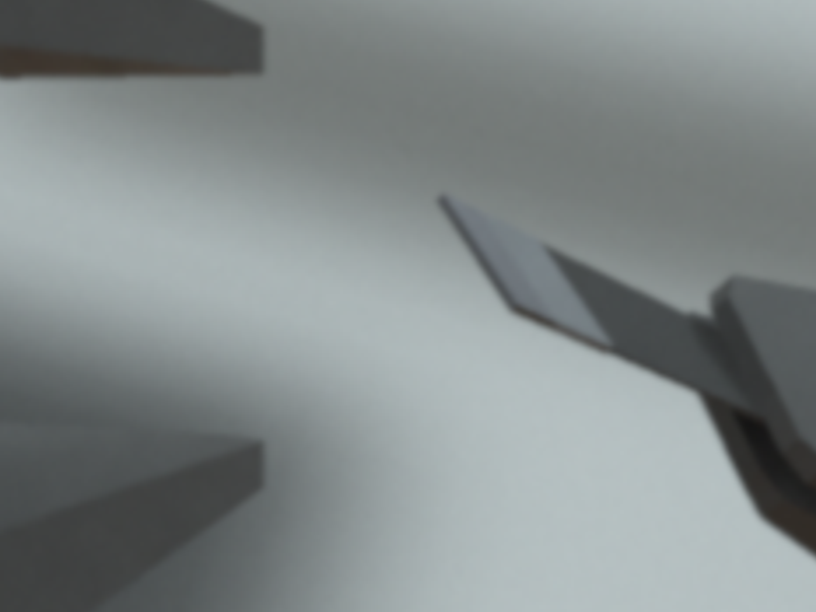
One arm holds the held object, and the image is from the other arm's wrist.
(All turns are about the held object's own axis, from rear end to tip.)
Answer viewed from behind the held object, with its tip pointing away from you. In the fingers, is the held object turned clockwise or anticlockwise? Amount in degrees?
9° clockwise

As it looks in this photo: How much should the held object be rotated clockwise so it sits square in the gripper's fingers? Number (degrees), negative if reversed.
+9

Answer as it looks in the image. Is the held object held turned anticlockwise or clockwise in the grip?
Anticlockwise

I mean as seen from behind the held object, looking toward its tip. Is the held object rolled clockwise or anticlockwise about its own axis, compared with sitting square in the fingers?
Clockwise
